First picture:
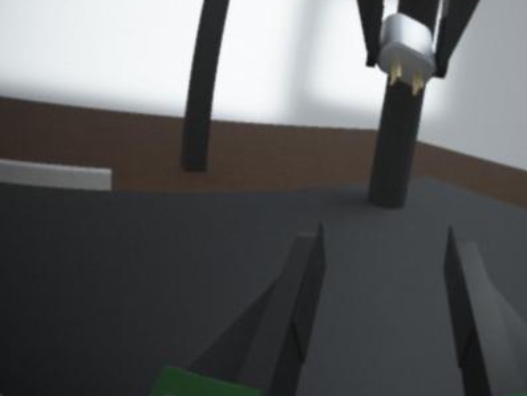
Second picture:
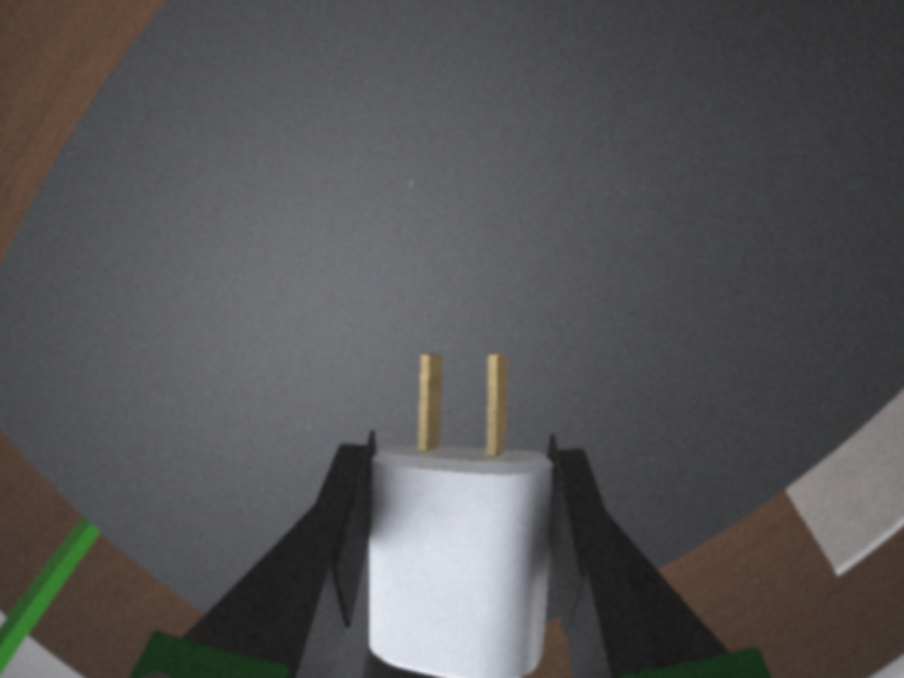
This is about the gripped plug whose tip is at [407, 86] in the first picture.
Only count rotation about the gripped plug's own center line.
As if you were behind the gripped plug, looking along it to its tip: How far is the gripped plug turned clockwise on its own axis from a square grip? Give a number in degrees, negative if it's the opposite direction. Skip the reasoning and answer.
-20
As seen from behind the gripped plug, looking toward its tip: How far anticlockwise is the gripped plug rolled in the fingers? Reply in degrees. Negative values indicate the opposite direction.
20
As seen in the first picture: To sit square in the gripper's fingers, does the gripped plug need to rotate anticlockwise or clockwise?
Anticlockwise
